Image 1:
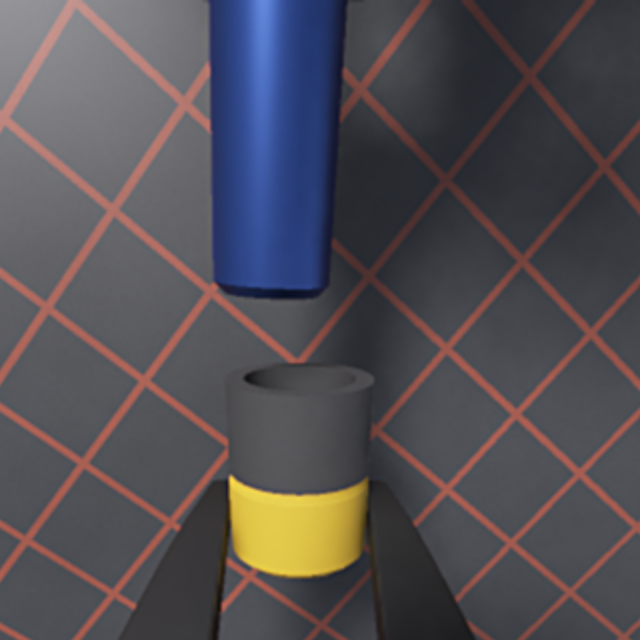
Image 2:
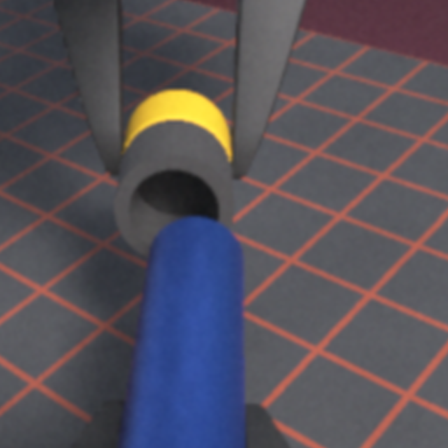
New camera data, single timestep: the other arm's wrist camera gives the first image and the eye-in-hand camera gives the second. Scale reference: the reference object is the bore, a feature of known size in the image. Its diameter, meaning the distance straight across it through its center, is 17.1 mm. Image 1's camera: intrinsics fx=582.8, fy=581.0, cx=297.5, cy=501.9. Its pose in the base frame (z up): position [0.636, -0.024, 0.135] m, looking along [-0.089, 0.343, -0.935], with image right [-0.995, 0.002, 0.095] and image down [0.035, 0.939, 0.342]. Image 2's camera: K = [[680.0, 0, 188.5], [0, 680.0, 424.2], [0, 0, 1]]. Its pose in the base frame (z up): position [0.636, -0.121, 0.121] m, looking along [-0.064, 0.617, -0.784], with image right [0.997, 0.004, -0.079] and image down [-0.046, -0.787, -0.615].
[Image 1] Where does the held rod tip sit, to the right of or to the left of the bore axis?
Left
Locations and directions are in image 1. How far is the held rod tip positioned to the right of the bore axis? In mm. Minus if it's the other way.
-4.2
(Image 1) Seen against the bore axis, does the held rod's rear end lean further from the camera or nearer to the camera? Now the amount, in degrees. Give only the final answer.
0 deg
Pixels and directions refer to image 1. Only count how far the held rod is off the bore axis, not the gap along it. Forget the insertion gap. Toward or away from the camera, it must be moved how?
Toward the camera
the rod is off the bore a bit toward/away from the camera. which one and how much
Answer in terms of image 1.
away, 1.6 mm
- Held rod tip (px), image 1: [271, 294]
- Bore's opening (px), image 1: [299, 377]
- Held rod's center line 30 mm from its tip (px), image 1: [277, 39]
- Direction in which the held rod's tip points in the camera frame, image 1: [-0.04, 0.91, 0.42]
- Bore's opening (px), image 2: [174, 212]
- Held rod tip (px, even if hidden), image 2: [196, 255]
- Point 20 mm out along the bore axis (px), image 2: [171, 274]
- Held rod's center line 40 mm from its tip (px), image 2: [184, 418]
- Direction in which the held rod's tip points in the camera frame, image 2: [0.05, -0.73, 0.68]
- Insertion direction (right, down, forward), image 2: [0.01, -0.73, 0.68]
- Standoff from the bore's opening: 11.7 mm
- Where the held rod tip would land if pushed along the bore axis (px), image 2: [196, 220]
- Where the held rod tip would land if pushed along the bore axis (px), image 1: [272, 375]
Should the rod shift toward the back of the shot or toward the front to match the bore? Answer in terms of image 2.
Toward the front
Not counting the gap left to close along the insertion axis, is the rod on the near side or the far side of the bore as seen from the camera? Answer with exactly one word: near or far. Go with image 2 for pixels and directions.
far
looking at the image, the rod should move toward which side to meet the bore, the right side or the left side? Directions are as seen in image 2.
the left side
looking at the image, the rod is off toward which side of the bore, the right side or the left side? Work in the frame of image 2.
the right side
